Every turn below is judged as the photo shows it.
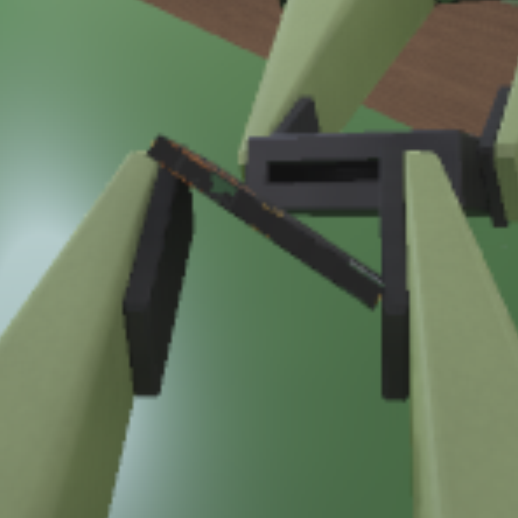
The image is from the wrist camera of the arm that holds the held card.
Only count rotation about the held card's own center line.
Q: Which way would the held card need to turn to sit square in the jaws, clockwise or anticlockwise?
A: anticlockwise

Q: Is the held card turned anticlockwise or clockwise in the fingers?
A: clockwise
